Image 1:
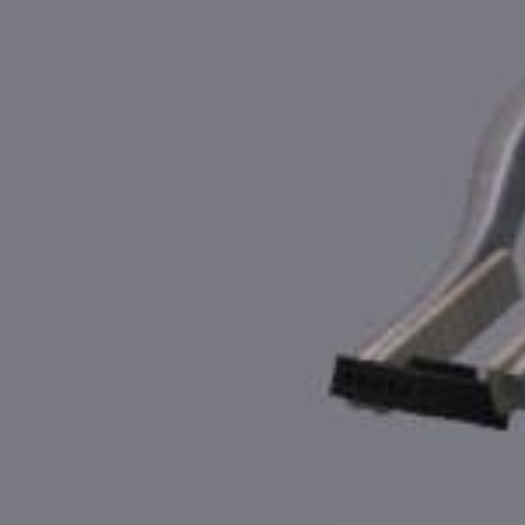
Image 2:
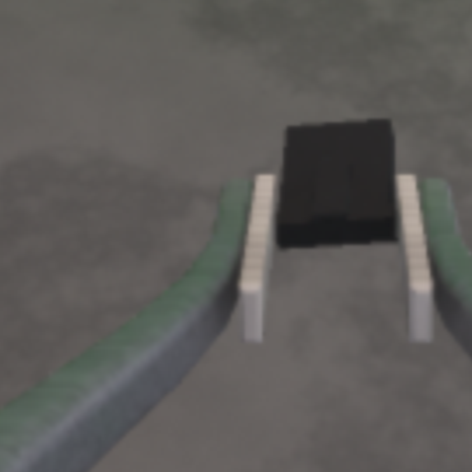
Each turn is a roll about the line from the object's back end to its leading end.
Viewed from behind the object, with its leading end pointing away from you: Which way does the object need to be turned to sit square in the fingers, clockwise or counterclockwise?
Clockwise
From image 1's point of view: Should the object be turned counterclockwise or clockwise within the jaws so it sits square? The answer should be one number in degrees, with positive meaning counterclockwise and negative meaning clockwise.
10
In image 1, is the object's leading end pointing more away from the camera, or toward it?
Toward
